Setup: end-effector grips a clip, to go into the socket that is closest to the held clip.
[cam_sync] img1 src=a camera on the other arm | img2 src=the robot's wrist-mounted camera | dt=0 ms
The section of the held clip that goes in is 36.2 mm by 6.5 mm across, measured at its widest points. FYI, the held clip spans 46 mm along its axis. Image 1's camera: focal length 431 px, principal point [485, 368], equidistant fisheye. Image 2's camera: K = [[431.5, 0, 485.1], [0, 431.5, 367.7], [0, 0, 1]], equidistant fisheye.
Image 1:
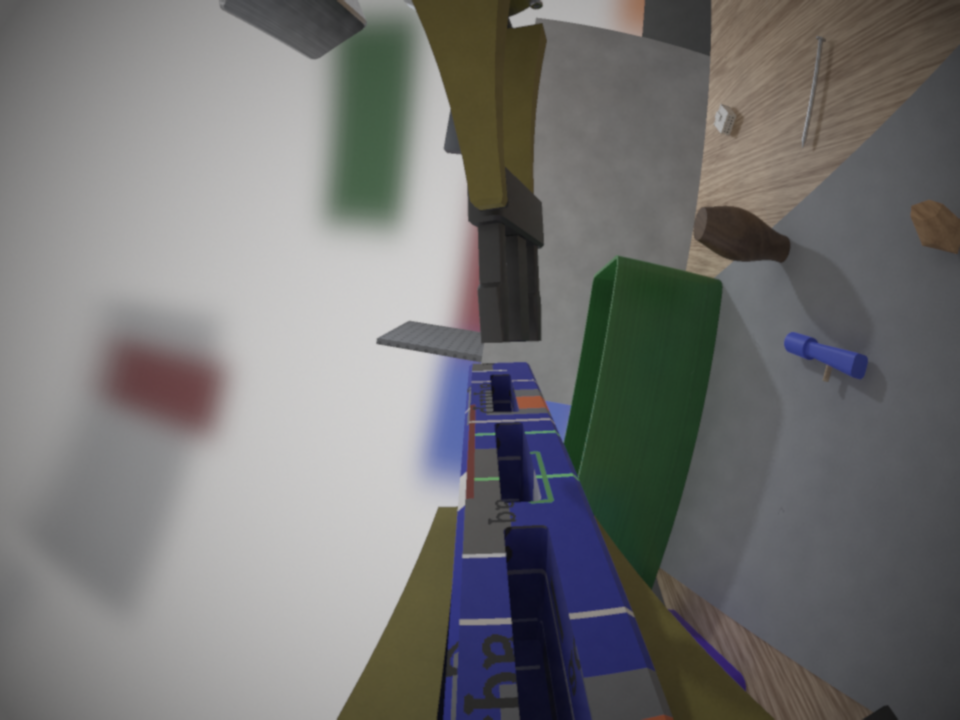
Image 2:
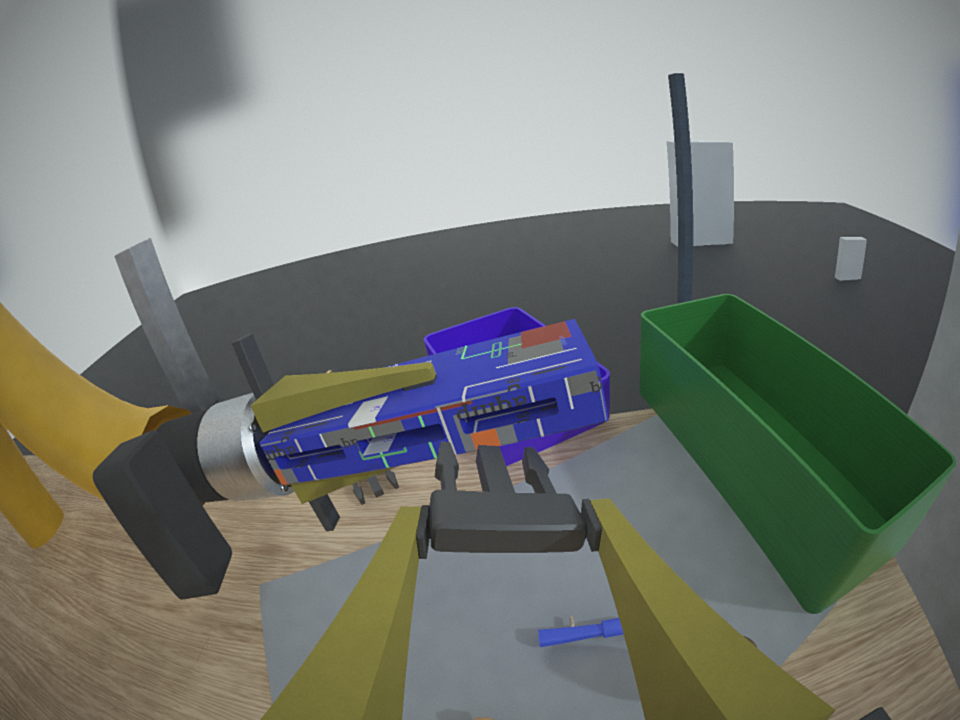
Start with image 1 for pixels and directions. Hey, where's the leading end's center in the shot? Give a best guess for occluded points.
[514, 342]
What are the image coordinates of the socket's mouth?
[502, 390]
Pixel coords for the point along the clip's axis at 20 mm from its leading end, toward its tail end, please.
[512, 271]
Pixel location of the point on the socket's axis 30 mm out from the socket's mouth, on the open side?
[500, 293]
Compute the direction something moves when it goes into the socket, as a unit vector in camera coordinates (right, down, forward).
[0.03, 0.96, 0.26]
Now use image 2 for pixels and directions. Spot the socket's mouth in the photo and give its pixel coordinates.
[508, 416]
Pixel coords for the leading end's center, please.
[487, 453]
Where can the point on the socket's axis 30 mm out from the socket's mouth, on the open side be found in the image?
[507, 461]
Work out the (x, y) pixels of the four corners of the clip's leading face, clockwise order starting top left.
[440, 441], [534, 447], [531, 463], [438, 458]
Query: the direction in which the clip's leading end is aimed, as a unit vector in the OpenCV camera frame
[-0.13, -0.31, 0.94]
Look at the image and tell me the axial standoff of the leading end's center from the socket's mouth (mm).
17.0
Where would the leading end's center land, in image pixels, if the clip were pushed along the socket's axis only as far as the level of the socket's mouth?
[489, 428]
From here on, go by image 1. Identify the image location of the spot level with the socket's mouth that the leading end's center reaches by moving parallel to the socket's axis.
[515, 399]
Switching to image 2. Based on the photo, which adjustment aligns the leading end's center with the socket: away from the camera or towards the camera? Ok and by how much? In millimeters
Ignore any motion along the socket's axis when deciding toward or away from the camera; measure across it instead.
5.6 mm towards
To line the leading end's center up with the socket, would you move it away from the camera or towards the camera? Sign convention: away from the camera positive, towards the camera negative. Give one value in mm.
-5.6
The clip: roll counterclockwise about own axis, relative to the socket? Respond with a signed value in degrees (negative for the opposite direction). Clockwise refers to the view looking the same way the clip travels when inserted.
-24
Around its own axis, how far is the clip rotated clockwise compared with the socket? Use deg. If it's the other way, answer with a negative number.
+24
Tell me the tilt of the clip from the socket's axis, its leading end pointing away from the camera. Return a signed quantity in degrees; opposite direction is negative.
+4
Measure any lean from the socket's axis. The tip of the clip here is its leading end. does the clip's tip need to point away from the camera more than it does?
no
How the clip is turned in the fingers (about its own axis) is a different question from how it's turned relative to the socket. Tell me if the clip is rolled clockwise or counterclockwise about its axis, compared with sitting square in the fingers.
Clockwise
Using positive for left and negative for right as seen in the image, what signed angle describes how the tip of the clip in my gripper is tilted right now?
11°
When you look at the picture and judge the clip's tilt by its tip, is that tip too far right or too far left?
The tip is too far left.
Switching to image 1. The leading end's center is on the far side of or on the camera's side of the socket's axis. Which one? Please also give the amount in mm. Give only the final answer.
8.0 mm to the camera's side
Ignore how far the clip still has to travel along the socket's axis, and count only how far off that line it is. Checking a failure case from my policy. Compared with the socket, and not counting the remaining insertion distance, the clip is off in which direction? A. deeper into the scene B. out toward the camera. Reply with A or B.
B
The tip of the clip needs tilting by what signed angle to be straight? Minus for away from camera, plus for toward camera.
-12°
